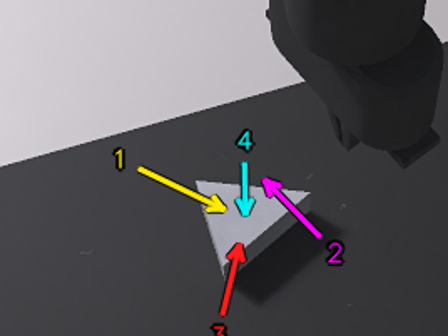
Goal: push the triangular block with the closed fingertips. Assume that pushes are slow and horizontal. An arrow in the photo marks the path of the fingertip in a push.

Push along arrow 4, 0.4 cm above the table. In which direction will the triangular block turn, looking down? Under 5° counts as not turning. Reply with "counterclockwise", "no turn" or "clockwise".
no turn
